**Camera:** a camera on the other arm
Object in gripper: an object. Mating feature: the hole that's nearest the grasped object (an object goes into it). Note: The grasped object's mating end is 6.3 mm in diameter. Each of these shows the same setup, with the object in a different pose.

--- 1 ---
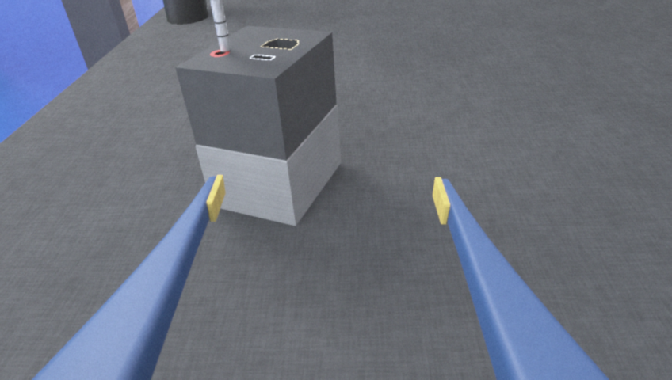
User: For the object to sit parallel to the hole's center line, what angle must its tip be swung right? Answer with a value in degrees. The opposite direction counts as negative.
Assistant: 0
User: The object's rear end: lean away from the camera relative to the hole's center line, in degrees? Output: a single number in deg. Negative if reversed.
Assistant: 0
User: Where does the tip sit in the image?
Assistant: (226, 51)
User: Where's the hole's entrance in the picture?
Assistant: (220, 53)
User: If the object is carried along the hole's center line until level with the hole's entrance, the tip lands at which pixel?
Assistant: (226, 51)
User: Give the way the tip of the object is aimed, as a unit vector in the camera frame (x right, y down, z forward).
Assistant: [0.06, 0.81, 0.59]
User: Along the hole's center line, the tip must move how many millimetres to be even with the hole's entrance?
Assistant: 0.2 mm

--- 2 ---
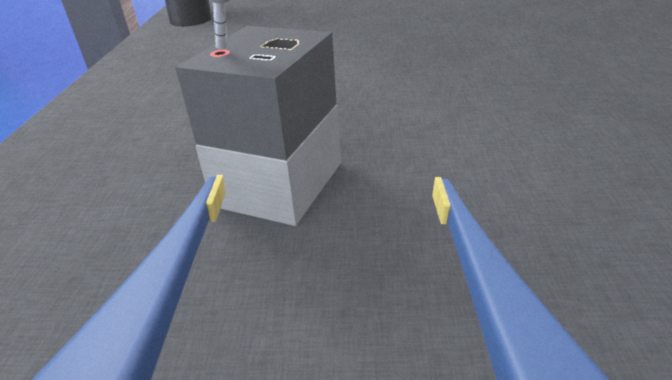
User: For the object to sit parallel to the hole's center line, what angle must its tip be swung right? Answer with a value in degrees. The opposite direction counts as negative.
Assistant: 7
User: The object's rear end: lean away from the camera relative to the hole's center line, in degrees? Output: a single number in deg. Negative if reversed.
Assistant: -15
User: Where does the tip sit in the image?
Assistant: (221, 47)
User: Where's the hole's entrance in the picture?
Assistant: (220, 53)
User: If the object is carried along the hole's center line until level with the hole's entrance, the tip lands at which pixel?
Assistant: (222, 52)
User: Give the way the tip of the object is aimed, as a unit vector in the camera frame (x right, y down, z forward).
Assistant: [-0.14, 0.65, 0.75]
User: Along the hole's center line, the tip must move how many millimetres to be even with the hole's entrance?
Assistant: 3.2 mm

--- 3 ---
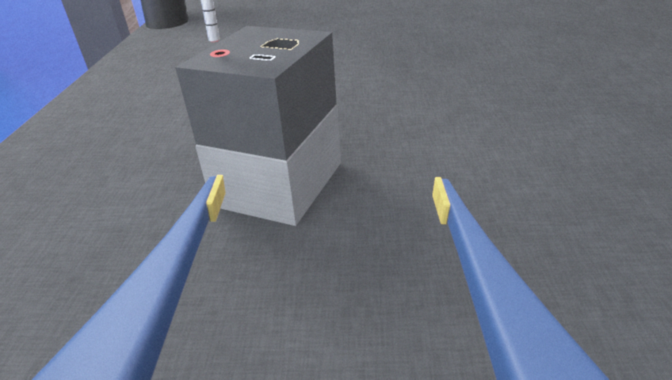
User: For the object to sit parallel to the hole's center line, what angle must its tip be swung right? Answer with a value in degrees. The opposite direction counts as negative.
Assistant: 1
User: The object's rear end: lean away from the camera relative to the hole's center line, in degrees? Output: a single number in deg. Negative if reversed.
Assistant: 2
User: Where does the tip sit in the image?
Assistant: (214, 41)
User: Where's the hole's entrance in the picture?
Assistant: (220, 53)
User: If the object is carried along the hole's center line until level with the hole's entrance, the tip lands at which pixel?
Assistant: (217, 54)
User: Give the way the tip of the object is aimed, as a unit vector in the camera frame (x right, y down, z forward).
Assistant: [0.04, 0.83, 0.55]
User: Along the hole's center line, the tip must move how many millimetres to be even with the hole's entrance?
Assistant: 7.8 mm

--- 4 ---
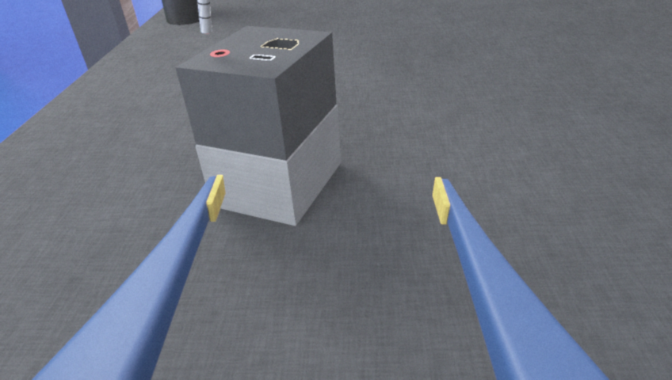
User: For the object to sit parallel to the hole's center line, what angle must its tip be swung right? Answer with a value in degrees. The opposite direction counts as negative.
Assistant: 7
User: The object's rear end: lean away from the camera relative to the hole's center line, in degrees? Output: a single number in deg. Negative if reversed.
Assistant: -8
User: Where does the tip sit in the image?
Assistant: (206, 32)
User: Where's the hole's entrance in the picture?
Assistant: (220, 53)
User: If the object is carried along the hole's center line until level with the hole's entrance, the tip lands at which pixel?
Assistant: (211, 53)
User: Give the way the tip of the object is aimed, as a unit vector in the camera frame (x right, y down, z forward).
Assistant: [-0.09, 0.74, 0.66]
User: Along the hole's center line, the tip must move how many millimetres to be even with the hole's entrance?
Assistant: 11.9 mm

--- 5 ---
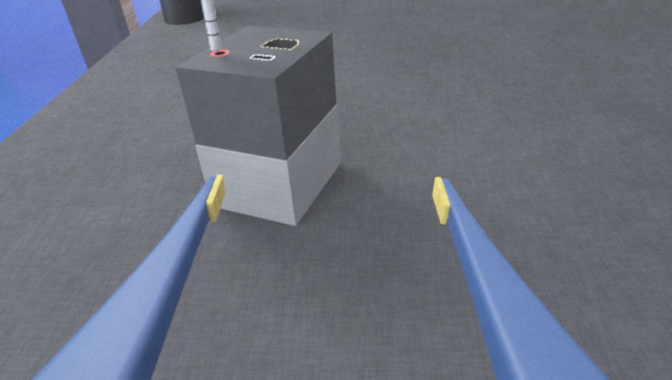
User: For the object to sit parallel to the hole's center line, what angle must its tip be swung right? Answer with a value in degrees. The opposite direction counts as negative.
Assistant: 2
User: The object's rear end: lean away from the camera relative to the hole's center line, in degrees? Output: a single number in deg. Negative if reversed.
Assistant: 1
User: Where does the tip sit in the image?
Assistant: (216, 50)
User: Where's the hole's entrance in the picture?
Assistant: (220, 53)
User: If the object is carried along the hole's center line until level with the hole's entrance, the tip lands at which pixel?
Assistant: (217, 53)
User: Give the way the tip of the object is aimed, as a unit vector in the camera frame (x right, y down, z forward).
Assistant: [0.03, 0.82, 0.58]
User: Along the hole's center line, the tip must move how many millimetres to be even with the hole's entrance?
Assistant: 2.0 mm

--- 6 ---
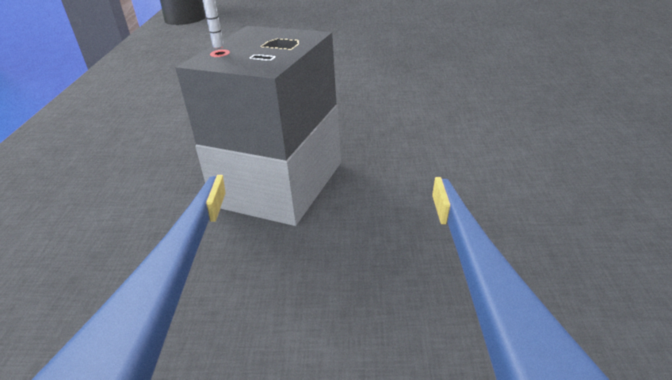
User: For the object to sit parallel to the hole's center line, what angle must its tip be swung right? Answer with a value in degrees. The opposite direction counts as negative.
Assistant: 0
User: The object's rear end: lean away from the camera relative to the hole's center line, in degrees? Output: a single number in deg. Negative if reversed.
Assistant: 0
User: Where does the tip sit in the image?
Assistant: (218, 47)
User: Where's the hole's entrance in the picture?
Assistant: (220, 53)
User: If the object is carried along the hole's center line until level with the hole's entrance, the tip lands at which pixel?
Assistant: (220, 53)
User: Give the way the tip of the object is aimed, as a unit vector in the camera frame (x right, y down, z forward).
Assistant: [0.06, 0.81, 0.59]
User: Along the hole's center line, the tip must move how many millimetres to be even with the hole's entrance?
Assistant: 3.4 mm

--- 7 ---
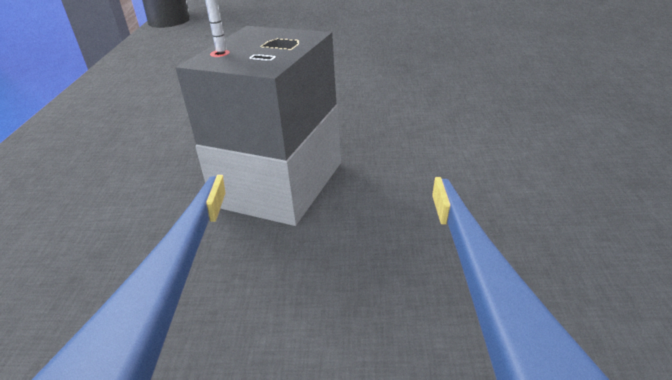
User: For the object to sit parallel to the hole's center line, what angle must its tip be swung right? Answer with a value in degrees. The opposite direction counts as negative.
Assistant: 0
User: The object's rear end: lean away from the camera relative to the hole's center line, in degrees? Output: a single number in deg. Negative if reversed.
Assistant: 0
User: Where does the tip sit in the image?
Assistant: (221, 51)
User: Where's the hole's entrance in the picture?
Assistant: (220, 53)
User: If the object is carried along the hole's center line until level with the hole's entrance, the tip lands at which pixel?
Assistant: (221, 52)
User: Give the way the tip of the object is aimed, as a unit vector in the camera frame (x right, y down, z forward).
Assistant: [0.06, 0.81, 0.58]
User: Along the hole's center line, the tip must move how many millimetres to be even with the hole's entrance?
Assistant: 0.8 mm

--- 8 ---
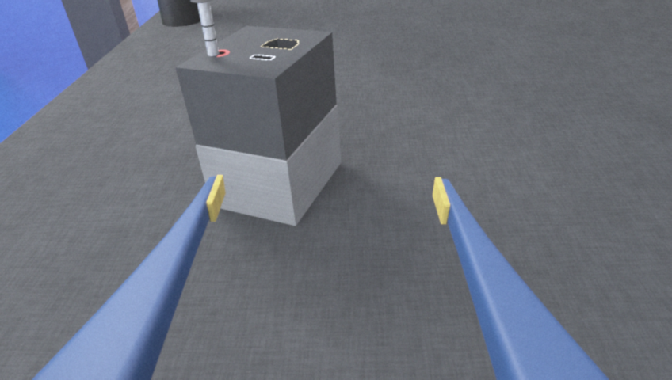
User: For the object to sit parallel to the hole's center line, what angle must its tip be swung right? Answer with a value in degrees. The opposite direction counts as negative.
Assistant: 1
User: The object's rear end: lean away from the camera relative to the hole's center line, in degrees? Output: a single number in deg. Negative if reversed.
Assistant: 0
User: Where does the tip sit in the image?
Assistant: (213, 55)
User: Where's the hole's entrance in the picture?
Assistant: (220, 53)
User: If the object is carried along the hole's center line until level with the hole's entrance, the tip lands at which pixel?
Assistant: (214, 58)
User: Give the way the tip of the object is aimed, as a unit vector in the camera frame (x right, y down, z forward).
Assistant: [0.04, 0.81, 0.58]
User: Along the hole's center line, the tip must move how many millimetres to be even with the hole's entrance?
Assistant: 1.6 mm
